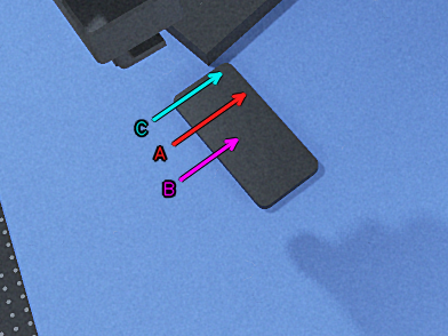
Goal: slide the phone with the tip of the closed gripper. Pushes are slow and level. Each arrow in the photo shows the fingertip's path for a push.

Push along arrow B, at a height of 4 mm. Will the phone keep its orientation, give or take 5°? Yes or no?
Yes
